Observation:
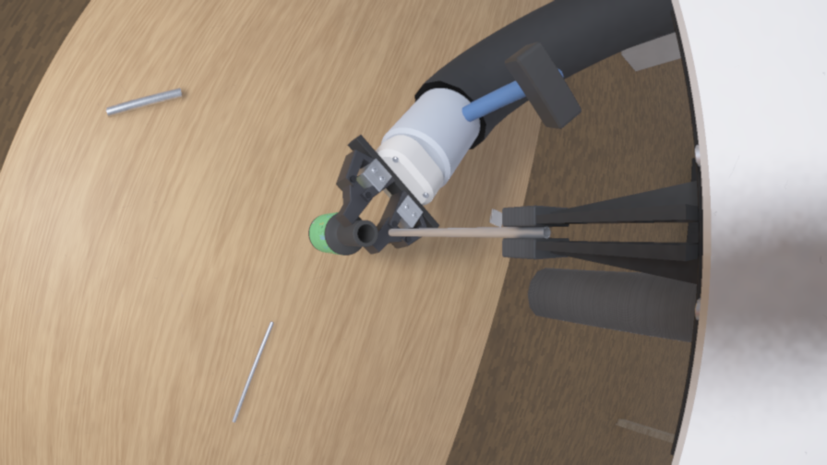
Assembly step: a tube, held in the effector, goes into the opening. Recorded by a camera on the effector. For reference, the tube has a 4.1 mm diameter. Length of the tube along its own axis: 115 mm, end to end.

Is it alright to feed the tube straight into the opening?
Not yet. Shift the tube 5.9 mm towards the camera. Then slide it straight in.
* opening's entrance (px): (366, 233)
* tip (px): (391, 232)
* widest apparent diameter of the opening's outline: 19 px
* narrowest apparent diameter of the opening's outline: 17 px
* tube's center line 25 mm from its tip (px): (413, 232)
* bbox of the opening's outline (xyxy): [357, 224, 374, 243]
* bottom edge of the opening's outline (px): (366, 243)
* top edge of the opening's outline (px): (366, 224)
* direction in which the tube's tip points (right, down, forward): [-0.51, 0.00, 0.86]
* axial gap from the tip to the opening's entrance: 23.7 mm
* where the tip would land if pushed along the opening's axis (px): (374, 232)
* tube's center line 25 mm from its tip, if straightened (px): (413, 232)
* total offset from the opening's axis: 5.9 mm
